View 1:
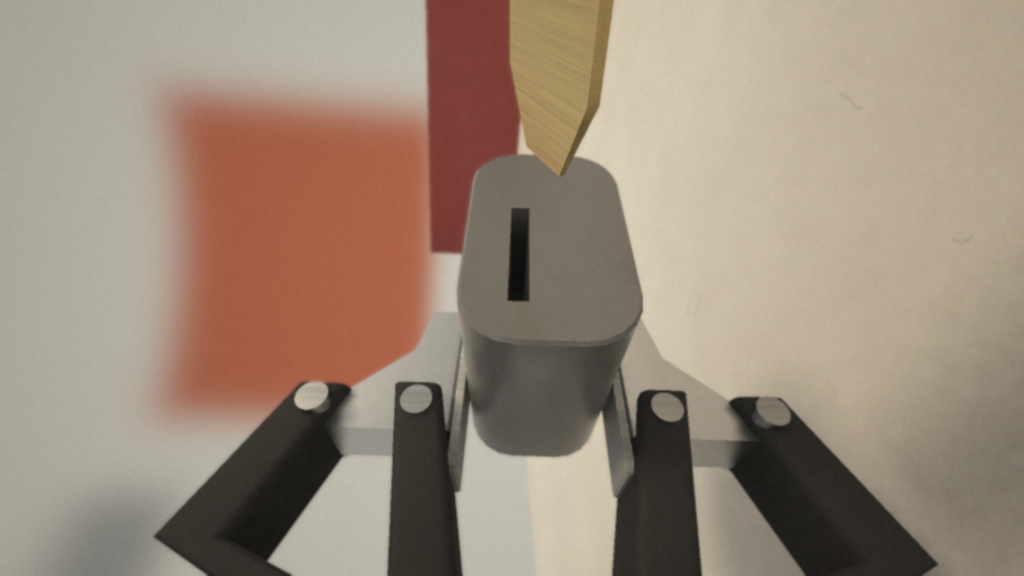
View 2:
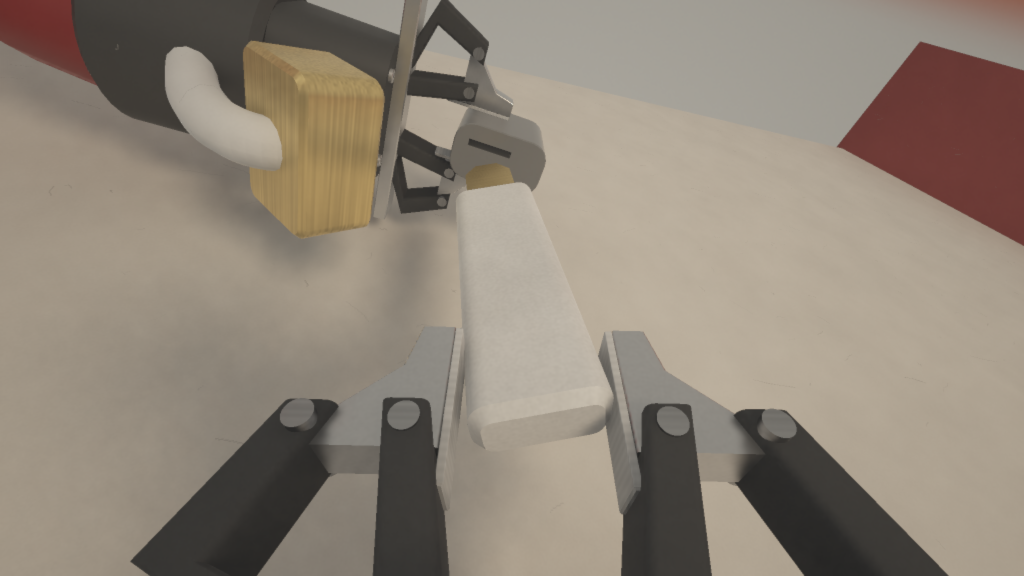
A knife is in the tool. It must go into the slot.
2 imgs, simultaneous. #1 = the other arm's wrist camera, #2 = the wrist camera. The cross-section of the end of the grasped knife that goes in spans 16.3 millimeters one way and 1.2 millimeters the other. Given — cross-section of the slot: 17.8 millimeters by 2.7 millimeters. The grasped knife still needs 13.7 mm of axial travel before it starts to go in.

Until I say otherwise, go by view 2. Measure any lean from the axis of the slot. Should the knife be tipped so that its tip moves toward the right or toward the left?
Its tip should move toward the right.
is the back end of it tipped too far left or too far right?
right
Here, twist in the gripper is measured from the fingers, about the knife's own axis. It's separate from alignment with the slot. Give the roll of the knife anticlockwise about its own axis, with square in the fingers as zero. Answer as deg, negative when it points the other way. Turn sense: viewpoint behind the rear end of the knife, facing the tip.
8
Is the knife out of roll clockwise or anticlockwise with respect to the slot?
Anticlockwise
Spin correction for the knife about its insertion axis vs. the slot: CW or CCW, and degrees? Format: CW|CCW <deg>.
CW 25
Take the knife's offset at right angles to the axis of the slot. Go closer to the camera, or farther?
Closer.
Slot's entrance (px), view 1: (519, 249)
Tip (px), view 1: (544, 160)
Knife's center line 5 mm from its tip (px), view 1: (547, 113)
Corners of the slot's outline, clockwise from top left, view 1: (511, 207), (529, 208), (529, 301), (507, 301)
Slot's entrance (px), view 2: (489, 148)
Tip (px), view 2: (485, 165)
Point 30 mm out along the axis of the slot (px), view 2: (484, 174)
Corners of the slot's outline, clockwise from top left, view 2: (469, 138), (511, 152), (509, 158), (467, 144)
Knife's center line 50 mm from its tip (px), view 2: (499, 228)
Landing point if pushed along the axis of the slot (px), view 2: (487, 154)
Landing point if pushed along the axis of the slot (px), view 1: (536, 250)
